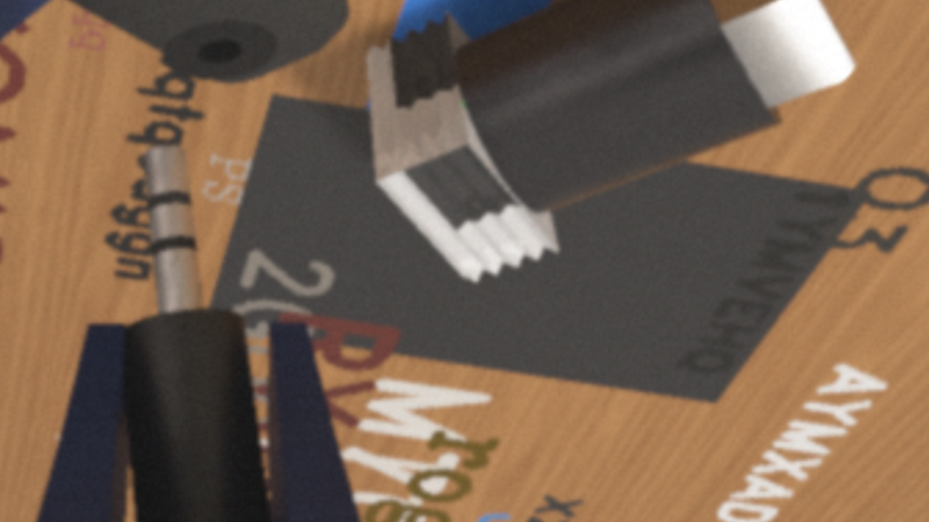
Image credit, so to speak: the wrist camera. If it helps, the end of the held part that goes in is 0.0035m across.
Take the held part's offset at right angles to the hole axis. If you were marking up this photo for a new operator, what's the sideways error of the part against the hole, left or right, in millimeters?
Left, 5.5 mm

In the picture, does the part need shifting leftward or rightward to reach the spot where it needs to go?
It needs shifting rightward.

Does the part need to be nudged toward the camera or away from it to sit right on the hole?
Toward it

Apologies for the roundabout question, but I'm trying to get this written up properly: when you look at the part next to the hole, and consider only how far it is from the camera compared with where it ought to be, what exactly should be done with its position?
Move it closer to the camera

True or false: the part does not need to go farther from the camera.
True

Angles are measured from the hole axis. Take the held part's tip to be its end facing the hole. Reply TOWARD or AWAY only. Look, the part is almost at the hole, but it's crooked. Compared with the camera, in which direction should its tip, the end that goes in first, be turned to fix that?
AWAY

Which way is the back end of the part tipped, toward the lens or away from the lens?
Away from the lens
